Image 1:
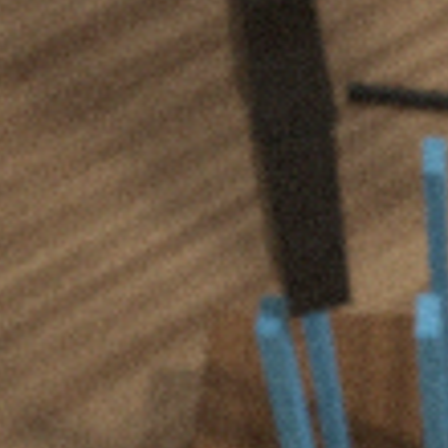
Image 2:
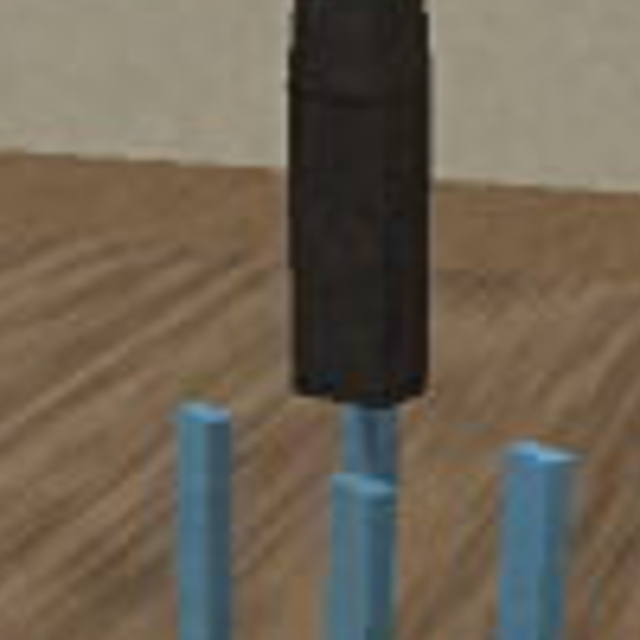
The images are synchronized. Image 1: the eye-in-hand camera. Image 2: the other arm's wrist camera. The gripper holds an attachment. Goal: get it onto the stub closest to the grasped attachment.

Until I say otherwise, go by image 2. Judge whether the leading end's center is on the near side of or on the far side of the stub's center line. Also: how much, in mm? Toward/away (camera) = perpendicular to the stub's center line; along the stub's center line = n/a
near side, 5 mm
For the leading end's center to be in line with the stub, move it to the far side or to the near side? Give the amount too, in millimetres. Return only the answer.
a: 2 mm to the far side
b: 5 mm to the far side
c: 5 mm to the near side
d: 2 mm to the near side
b
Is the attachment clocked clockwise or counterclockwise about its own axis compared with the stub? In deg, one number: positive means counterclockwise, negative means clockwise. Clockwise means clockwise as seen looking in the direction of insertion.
+19
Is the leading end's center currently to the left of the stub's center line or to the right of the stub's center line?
left
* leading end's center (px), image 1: [310, 280]
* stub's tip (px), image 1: [269, 314]
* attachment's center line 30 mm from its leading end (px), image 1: [277, 42]
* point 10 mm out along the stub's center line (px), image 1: [255, 246]
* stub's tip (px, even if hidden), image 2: [371, 385]
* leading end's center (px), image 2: [358, 394]
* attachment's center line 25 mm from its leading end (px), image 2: [359, 70]
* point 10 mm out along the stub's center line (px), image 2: [374, 264]
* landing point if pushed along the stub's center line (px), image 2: [358, 402]
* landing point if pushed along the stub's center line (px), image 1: [311, 285]
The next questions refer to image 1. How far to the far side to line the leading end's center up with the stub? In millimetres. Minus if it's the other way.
-3
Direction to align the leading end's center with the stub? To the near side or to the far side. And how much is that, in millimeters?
near side, 3 mm
